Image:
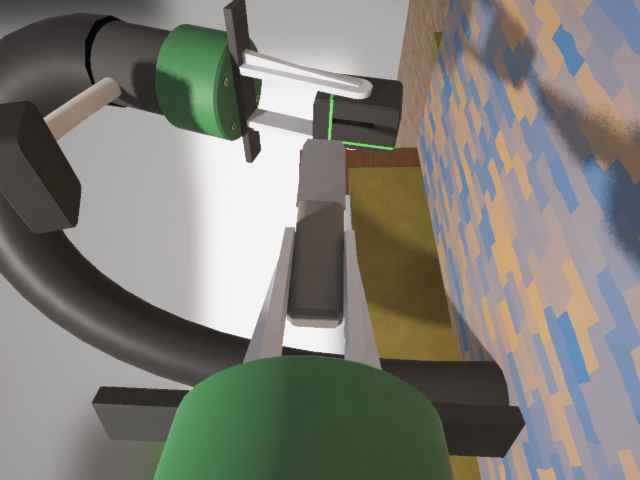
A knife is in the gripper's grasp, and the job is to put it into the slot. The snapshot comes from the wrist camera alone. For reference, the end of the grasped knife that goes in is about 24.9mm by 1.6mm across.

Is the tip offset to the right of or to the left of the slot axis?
Left
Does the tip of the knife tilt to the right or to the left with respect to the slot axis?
Left
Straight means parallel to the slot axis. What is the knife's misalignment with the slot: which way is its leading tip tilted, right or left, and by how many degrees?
Left, 7 degrees
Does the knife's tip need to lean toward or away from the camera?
It needs to lean toward the camera.
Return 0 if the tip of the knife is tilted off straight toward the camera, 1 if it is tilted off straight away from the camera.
1
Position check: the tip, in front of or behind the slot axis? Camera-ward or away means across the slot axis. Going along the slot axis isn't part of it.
In front
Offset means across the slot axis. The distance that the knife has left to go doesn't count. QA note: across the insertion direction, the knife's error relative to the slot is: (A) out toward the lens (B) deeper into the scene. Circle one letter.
A
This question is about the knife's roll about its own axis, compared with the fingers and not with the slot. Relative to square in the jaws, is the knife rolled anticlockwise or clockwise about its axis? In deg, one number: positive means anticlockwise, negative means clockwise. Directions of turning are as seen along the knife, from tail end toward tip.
-1
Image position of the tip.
[324, 140]
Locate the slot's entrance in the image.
[353, 123]
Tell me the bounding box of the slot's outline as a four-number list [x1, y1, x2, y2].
[332, 118, 374, 129]
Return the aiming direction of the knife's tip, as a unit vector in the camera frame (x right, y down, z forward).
[0.03, -0.76, 0.65]
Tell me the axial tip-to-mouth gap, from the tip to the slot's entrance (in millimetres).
29.1 mm
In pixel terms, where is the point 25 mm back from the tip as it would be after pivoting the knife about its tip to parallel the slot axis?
[317, 167]
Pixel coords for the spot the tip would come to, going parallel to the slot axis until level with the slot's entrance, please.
[331, 112]
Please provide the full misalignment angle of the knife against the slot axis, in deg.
7°
